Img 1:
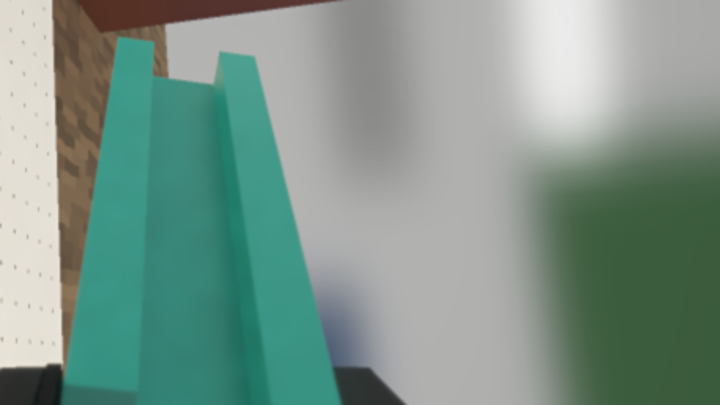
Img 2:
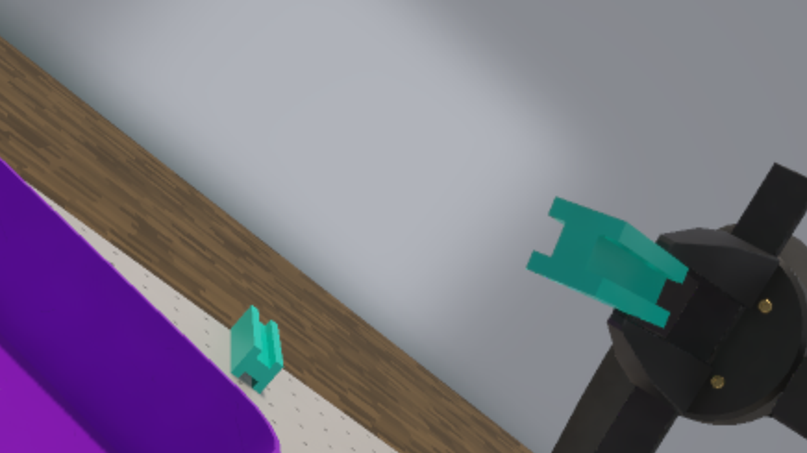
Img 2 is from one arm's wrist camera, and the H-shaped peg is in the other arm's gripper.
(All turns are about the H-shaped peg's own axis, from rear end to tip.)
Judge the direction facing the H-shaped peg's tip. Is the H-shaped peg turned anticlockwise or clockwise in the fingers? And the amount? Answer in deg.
9 degrees anticlockwise
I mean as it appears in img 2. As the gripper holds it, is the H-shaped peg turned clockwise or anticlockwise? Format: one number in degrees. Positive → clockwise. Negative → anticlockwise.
-9
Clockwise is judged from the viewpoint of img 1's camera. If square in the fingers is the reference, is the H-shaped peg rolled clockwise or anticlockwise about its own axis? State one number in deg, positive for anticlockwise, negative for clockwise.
-9
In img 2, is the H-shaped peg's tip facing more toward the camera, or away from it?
Toward
